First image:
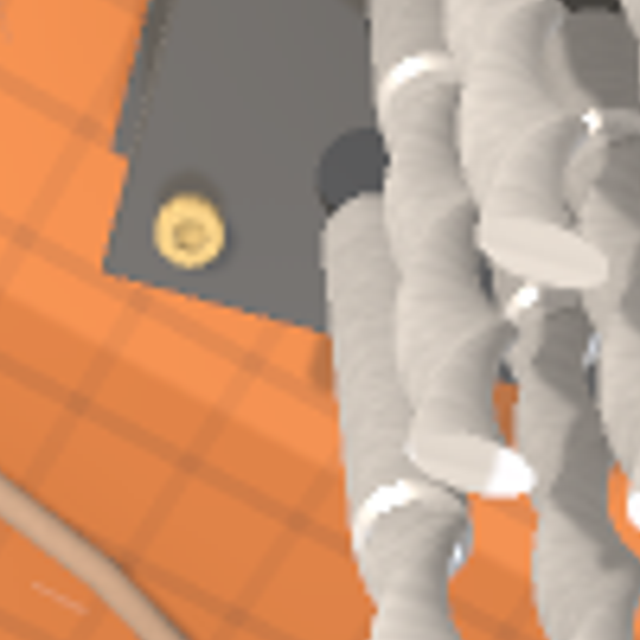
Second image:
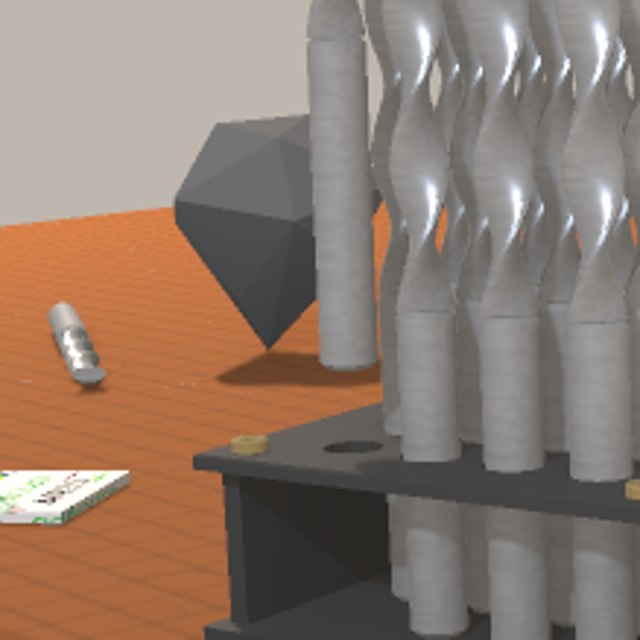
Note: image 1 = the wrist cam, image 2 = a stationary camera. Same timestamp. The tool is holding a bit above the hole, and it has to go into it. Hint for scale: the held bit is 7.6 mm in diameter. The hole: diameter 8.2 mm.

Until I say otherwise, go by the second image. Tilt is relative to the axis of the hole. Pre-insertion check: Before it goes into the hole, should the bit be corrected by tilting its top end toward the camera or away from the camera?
Its top end should be tilted 2.9° away from the camera.
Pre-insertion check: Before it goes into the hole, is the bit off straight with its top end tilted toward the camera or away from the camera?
Its top end is tilted 2.9° toward the camera.
